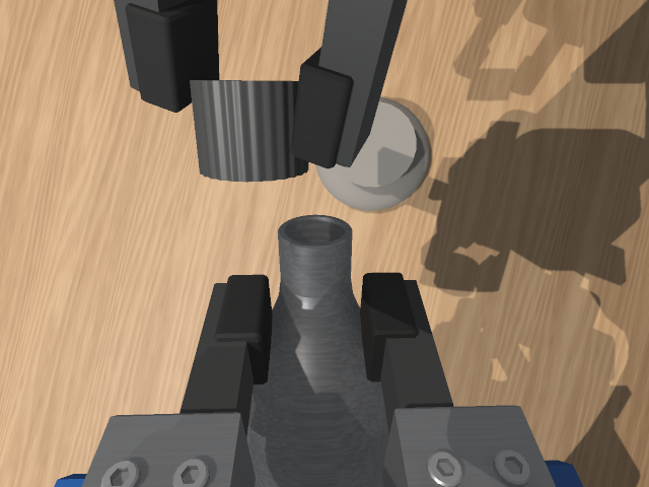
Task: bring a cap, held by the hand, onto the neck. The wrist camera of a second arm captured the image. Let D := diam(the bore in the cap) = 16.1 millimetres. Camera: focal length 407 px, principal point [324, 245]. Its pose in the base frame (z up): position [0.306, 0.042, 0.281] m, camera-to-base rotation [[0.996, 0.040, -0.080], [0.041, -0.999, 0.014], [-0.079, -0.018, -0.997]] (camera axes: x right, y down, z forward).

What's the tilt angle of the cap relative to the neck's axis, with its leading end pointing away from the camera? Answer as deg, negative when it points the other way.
-6

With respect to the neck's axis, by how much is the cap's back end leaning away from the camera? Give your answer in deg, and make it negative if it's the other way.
6

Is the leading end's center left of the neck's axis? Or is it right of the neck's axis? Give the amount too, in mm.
10.7 mm left

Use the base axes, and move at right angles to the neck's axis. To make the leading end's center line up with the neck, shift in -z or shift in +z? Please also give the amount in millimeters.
2.7 mm +z

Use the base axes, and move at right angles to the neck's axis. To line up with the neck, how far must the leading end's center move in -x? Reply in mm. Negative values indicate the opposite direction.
-11.5

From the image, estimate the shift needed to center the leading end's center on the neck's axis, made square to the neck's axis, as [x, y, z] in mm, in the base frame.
[11.5, -1.5, 2.7]

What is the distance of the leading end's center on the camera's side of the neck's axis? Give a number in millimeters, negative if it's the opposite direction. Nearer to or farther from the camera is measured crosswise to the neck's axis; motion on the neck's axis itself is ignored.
-5.3

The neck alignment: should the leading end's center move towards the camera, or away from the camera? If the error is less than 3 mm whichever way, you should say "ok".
towards

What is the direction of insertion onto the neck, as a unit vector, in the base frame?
[0.00, -0.87, -0.48]

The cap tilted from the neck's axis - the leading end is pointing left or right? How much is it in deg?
1° left

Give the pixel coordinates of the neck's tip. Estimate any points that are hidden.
[315, 229]

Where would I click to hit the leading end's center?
[255, 169]

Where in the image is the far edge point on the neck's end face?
[312, 214]

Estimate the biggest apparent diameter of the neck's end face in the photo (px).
75

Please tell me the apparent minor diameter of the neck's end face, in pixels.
32

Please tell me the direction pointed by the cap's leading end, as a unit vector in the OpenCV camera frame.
[-0.01, 0.93, 0.38]

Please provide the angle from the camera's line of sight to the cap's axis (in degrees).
78

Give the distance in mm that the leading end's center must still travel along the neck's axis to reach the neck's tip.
10.5 mm

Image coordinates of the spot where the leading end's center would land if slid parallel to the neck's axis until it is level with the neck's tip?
[259, 220]

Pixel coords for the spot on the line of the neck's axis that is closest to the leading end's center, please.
[314, 176]

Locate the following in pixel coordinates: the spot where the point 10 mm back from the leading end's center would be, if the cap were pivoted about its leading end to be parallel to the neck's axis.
[250, 114]
